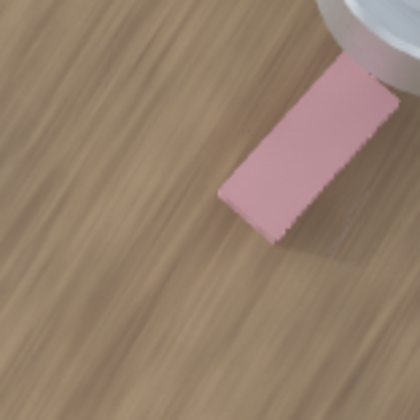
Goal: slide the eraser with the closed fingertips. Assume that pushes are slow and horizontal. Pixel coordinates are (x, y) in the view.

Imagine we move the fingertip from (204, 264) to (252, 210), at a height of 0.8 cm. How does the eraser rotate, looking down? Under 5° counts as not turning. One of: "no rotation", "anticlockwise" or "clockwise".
no rotation
